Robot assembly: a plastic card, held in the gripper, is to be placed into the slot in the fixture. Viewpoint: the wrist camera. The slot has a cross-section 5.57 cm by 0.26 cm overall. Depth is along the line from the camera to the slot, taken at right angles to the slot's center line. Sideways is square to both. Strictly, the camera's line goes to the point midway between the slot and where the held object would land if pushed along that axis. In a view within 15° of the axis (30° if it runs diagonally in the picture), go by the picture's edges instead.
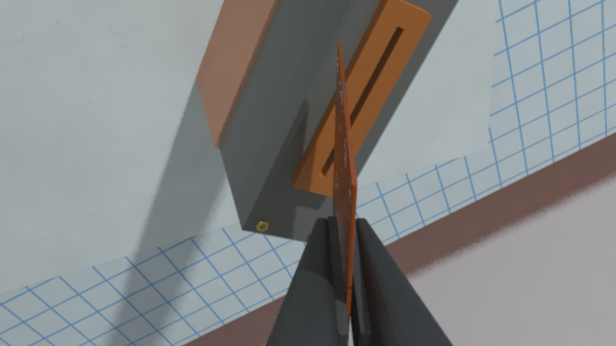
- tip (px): [336, 128]
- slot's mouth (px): [358, 107]
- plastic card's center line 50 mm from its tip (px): [341, 211]
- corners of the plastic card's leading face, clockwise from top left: [337, 46], [340, 46], [335, 198], [332, 198]
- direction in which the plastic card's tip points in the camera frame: [0.04, -0.50, 0.87]
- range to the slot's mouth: 18.1 cm
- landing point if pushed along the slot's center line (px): [330, 119]
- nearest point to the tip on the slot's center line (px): [364, 116]

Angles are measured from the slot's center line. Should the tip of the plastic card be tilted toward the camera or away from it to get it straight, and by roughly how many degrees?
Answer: Toward the camera, 15°

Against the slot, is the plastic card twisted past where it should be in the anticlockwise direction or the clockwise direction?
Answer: anticlockwise

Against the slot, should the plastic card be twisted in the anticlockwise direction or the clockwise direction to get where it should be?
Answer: clockwise

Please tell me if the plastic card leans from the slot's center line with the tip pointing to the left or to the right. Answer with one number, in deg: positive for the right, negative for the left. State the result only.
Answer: 10

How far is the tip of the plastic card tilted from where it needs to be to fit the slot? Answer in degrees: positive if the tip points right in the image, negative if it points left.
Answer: +10°
